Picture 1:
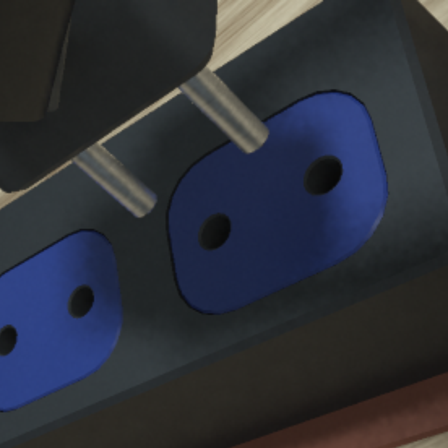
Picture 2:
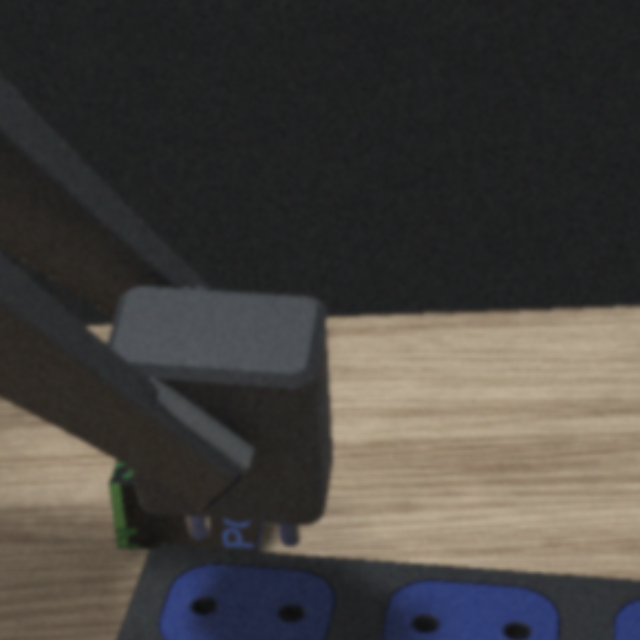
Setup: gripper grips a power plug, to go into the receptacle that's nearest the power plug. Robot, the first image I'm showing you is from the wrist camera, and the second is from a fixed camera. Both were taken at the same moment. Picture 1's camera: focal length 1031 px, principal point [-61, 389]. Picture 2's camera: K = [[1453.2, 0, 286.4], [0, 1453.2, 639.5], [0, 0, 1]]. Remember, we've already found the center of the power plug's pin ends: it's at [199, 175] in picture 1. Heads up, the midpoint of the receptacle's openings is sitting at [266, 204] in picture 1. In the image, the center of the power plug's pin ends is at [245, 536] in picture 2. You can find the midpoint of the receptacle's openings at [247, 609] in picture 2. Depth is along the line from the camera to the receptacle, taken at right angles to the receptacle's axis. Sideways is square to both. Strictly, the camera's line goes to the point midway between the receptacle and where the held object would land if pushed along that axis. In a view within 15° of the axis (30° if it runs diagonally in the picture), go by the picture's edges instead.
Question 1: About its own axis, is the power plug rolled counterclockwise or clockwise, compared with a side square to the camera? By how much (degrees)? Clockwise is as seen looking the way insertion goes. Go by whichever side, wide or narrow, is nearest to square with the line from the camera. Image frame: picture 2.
Clockwise, 16°
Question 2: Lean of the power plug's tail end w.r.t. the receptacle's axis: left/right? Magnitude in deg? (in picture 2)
Left, 3°
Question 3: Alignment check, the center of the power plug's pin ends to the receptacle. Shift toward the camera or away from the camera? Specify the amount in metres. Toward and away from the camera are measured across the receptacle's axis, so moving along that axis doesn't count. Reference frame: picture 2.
Toward, 0.002 m
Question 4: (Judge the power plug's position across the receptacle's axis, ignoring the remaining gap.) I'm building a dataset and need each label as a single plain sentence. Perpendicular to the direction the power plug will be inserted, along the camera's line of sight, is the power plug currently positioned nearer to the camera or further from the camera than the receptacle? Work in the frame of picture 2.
It is positioned further from the camera.
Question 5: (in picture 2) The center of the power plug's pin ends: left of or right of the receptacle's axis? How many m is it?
Right, 0.001 m
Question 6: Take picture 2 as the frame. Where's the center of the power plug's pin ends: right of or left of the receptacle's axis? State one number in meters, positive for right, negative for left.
0.001
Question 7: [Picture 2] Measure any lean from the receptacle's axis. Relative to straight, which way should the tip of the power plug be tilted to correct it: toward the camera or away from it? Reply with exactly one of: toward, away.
toward
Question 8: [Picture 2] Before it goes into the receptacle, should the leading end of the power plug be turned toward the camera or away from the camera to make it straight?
toward
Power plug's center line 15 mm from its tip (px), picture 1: [129, 110]
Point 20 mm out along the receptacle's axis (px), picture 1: [187, 155]
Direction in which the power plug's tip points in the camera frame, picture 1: [0.74, 0.49, 0.45]
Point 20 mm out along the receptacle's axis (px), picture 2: [242, 534]
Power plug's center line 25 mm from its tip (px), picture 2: [234, 462]
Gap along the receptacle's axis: 0.018 m
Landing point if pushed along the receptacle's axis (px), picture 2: [249, 601]
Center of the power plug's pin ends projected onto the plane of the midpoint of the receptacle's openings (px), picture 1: [269, 218]
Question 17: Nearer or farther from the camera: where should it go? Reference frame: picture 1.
farther
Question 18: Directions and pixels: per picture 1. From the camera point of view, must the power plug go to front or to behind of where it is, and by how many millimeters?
To behind, 2 mm
